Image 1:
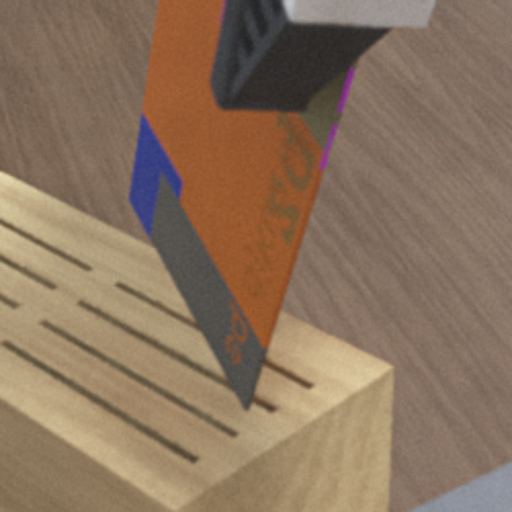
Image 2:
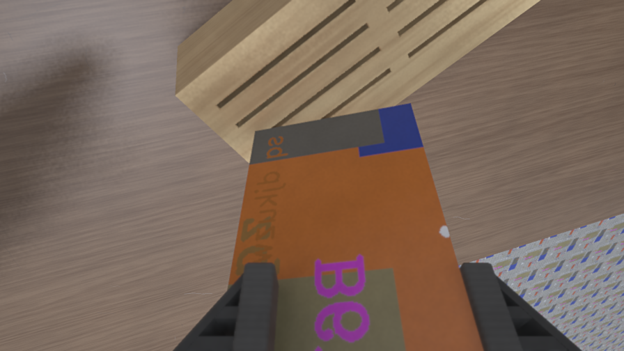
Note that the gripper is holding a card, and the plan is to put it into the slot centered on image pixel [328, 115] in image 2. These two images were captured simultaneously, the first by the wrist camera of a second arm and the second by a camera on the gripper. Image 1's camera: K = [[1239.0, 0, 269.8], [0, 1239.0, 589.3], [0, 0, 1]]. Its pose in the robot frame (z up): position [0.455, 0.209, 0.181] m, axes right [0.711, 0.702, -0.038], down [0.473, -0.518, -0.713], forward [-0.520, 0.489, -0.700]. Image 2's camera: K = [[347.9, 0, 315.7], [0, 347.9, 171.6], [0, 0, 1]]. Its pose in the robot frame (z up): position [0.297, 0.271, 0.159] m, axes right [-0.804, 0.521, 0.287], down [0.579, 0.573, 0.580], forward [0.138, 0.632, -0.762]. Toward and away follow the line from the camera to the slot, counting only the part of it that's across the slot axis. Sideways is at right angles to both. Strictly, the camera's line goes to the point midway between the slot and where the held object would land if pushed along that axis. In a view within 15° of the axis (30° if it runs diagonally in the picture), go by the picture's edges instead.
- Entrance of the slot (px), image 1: (208, 331)
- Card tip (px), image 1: (186, 301)
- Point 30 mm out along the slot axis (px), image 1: (195, 184)
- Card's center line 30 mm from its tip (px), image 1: (214, 172)
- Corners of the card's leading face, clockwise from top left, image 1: (131, 205), (135, 205), (245, 404), (241, 406)
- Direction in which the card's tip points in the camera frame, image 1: [-0.21, 0.51, 0.83]
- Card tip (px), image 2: (330, 118)
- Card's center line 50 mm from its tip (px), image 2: (335, 248)
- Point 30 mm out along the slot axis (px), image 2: (360, 160)
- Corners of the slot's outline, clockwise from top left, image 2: (270, 156), (388, 69), (390, 72), (273, 159)
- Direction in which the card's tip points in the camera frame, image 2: [0.00, -0.75, 0.67]
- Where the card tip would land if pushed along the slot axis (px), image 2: (322, 106)
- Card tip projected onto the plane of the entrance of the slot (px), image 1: (189, 341)

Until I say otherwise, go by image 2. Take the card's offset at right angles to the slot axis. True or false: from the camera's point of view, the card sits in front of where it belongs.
True

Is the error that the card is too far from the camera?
No

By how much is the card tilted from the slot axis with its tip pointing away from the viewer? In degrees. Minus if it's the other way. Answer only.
-1.0

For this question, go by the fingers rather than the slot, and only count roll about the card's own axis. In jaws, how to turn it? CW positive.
+13.0°

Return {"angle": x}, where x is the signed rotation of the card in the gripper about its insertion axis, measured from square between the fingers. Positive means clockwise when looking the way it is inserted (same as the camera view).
{"angle": -13.0}

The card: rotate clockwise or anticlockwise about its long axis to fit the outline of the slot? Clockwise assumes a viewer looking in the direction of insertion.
Anticlockwise

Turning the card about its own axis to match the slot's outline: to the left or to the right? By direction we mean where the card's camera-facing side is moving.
Left

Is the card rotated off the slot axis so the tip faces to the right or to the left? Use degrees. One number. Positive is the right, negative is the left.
19.9

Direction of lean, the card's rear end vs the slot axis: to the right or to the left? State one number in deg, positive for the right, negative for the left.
-19.9

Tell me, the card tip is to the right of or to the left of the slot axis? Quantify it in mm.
Left, 0.1 mm

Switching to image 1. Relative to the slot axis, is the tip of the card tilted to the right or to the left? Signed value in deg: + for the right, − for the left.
-13.0

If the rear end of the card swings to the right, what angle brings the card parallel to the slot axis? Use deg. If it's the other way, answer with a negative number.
-13.0

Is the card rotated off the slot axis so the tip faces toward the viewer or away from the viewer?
Away

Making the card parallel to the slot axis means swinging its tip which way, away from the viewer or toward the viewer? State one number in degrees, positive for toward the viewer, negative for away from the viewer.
15.2
